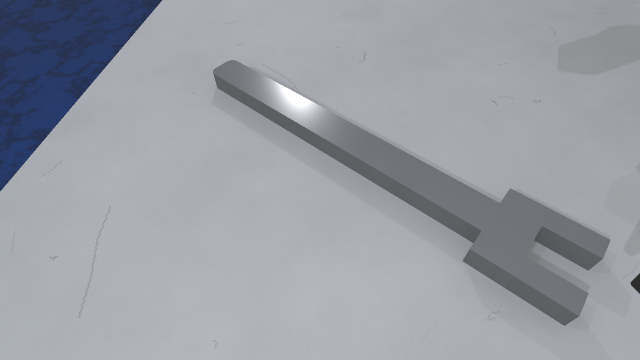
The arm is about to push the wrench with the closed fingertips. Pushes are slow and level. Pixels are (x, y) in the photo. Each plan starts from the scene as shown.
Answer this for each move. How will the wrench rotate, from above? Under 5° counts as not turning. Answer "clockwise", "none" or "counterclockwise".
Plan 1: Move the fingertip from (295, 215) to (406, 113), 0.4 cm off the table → clockwise
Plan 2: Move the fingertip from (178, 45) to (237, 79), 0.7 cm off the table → none
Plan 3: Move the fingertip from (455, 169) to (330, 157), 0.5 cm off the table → none
